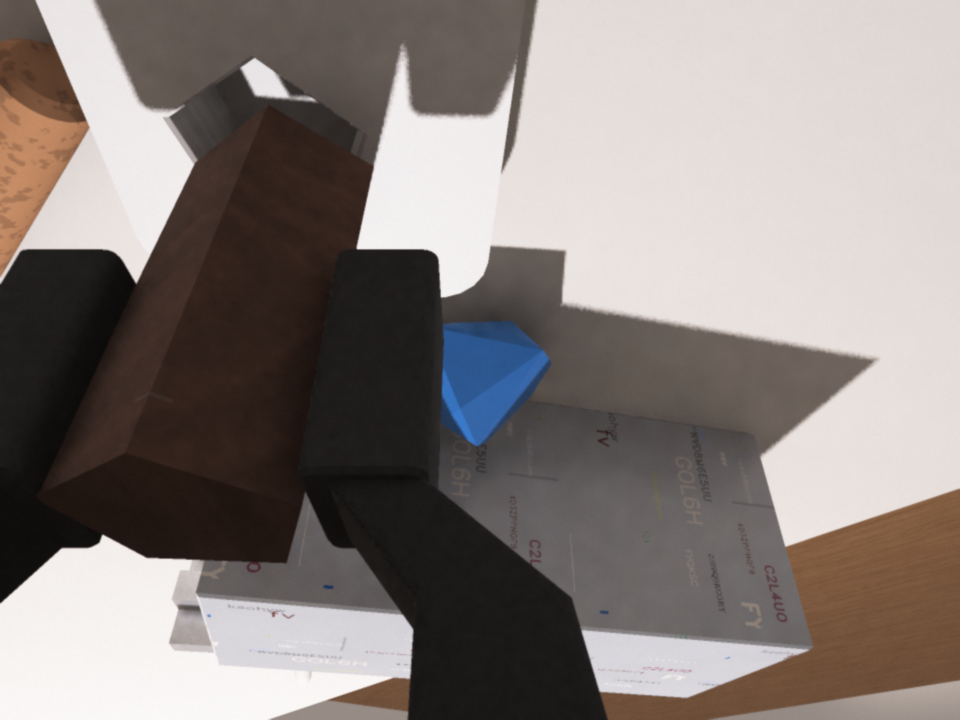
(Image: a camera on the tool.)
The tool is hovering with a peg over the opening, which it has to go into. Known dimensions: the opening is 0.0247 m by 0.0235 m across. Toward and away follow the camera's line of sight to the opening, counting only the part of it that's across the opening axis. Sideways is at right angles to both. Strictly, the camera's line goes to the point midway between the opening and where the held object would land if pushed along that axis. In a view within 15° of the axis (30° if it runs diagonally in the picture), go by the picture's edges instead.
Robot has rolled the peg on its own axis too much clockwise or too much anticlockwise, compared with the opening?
anticlockwise

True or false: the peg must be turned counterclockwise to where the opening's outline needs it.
False

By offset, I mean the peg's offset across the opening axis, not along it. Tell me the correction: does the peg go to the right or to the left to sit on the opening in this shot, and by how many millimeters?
To the left, 4 millimeters

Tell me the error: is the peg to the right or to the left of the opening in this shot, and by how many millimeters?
To the right, 4 millimeters

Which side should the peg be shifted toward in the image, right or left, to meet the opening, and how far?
Left, 4 mm

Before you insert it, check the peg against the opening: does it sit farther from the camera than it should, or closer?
Farther

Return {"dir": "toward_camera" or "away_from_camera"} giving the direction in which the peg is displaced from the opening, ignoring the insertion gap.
{"dir": "away_from_camera"}

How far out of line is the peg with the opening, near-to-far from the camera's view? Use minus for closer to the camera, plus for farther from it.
+1 mm
